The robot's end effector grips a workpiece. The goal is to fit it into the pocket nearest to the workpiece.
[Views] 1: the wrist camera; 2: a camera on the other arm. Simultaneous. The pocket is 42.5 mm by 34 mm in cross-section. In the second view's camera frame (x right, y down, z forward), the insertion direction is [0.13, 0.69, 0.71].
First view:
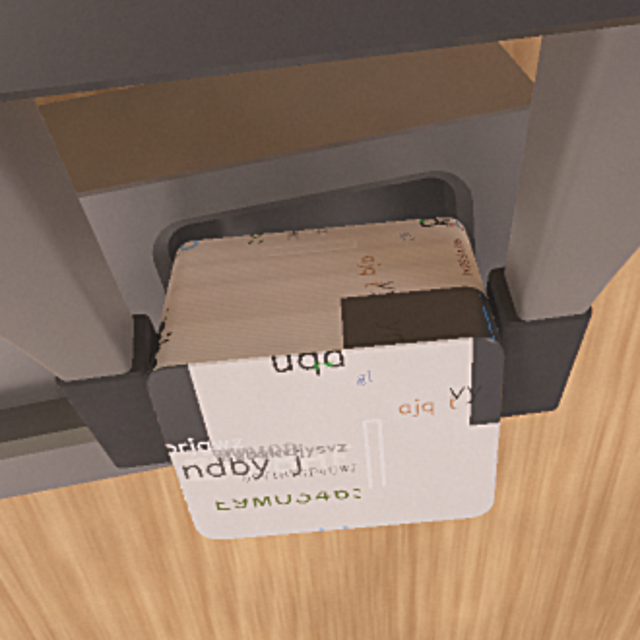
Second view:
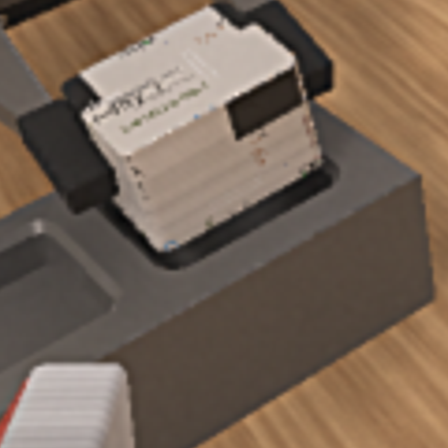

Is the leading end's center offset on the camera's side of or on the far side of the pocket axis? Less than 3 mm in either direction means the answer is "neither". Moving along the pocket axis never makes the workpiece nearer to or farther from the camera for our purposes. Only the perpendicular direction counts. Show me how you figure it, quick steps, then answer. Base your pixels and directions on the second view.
The second view: leading end at x=210, y=172, pocket at x=214, y=185
The first view: leading end at x=329, y=320, pocket at x=328, y=304
Let g be the gap along the axis, d the offset away from the second view's camera, and s the offset to the right in the second view
s ≈ -0.2 mm
In the second view it looks 3.0 mm out along the axis: 0.8 g + 0.6 d = 3.0
In the first view it looks 2.4 mm out along the axis: 0.59 g - 0.75 d + 0.3 s = 2.4
Solving: g = 3.9 mm, d = -0.2 mm
Answer: neither

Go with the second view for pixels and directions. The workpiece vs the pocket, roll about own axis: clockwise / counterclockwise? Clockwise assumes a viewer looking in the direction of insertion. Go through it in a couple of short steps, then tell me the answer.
Across its leading end, its midline runs from x=128, y=217 to x=289, y=128
Matched to the pocket, that would run from x=131, y=220 to x=286, y=125
So it's rolled about 4° clockwise
Answer: clockwise

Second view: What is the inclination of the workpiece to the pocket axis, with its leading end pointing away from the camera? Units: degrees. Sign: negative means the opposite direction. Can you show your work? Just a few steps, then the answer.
Leading end at x=210, y=172
20 mm back along its center line: x=184, y=98
If it were straight, that would be at x=190, y=95
The difference has a component of 1.6 px towards the camera
At about 2.72 px/mm, that's 1.6 / 2.72 = 0.6 mm
Its tail end leans asin(0.6 / 20) = 2° that way, so its leading end points away from the camera
Answer: 2
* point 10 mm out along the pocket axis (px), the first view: x=335, y=345
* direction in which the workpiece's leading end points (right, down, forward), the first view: [-0.05, -0.65, 0.76]
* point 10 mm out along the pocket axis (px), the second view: x=205, y=148
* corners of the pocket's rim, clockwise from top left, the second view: x=92, y=194, x=252, y=111, x=339, y=175, x=171, y=269
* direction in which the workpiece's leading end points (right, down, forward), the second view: [0.19, 0.66, 0.73]
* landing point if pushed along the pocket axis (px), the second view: x=214, y=186
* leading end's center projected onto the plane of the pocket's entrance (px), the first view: x=326, y=305
